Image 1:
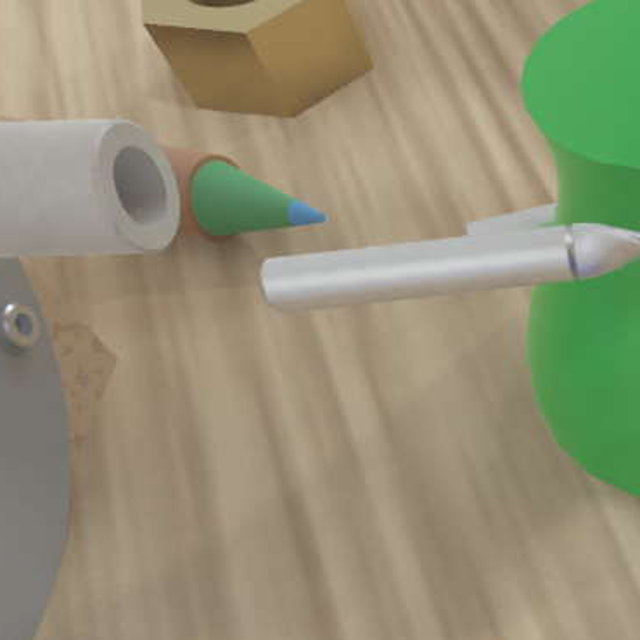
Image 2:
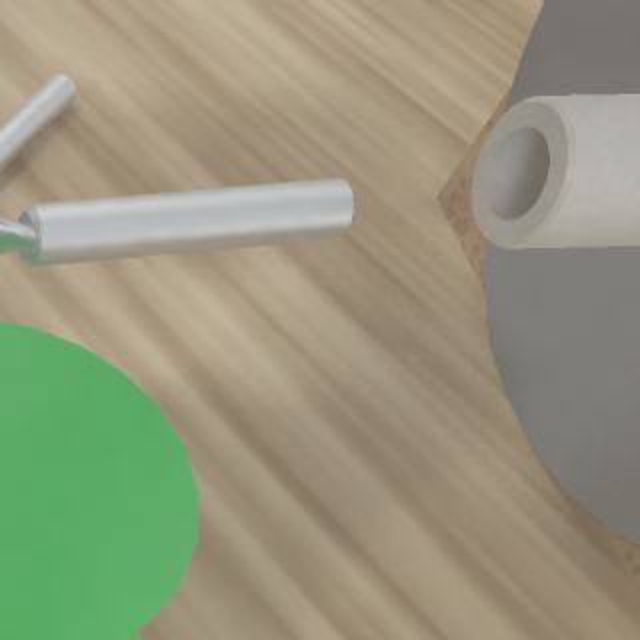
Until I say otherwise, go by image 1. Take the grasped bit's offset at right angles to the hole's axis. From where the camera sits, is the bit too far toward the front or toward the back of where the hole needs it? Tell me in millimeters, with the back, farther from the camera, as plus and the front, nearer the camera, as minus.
+1.8 mm
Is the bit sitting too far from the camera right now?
Yes
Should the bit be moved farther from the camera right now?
No
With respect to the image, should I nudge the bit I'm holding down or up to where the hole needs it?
up
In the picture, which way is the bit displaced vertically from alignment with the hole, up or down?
Down
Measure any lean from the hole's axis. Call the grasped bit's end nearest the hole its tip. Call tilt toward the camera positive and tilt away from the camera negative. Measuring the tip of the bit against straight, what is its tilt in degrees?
+4°
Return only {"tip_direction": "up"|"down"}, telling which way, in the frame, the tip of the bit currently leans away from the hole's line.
{"tip_direction": "down"}
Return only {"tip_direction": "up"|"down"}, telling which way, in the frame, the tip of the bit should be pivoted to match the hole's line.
{"tip_direction": "up"}
